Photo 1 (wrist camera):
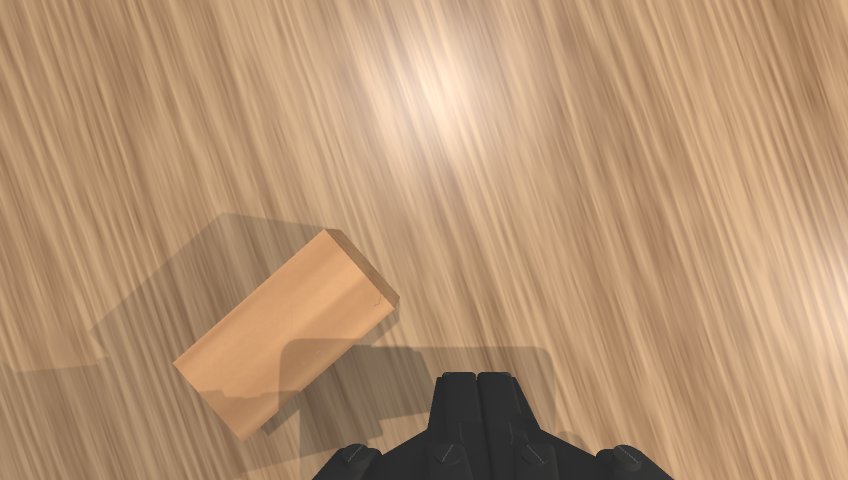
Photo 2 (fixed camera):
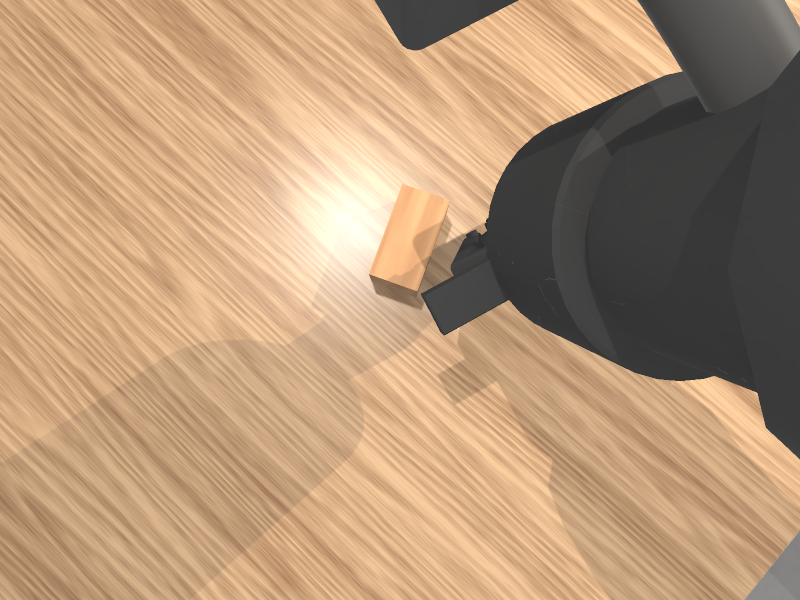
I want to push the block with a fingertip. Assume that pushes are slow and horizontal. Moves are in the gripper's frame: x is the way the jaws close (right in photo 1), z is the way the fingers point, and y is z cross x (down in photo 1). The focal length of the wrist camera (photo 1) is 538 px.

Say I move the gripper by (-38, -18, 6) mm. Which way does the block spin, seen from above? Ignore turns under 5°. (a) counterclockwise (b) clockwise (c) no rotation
a
